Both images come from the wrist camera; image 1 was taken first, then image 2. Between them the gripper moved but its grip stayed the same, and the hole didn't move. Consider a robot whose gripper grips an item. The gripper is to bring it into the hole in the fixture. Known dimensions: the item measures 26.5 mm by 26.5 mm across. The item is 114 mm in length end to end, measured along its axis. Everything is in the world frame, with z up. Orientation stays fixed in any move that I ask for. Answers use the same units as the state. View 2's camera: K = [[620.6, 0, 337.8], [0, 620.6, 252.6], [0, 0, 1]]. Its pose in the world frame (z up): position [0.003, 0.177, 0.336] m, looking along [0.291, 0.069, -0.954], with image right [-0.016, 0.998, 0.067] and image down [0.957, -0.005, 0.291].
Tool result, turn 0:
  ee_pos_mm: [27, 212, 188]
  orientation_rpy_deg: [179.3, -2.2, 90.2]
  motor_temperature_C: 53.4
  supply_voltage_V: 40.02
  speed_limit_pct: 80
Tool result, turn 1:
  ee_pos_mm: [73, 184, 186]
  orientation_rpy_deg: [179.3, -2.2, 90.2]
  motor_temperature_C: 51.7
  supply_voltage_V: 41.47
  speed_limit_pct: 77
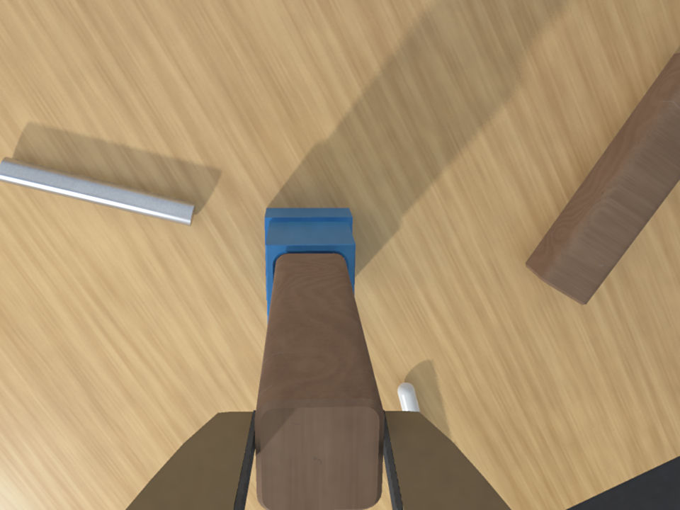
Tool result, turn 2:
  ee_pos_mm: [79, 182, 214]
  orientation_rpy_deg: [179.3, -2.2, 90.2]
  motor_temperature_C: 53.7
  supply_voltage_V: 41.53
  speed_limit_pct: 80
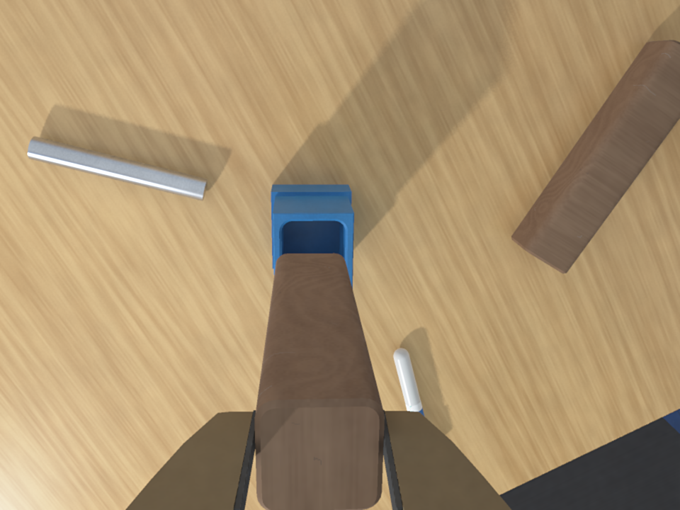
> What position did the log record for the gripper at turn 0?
[27, 212, 188]
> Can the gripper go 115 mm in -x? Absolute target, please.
[-36, 182, 214]
